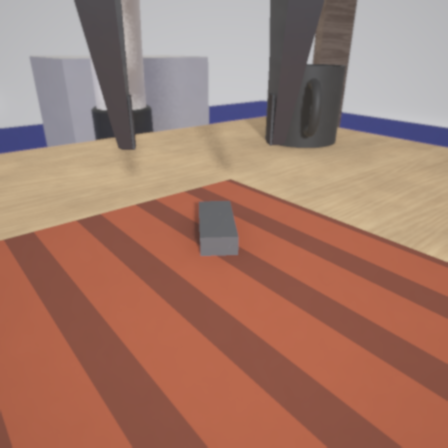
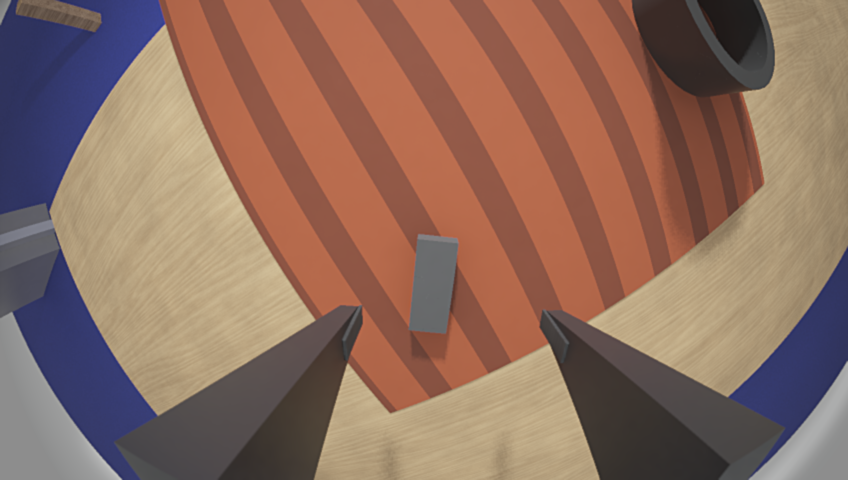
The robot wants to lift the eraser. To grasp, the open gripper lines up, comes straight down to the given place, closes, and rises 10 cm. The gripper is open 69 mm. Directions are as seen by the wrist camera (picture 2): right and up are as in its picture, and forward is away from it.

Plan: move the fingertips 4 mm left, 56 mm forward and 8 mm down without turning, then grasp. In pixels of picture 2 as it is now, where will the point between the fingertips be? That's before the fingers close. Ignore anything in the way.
[437, 307]

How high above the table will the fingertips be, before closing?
3 mm

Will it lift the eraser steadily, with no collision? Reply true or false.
true

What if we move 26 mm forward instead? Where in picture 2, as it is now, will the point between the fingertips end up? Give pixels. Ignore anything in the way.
[448, 304]

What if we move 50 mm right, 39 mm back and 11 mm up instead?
[632, 304]
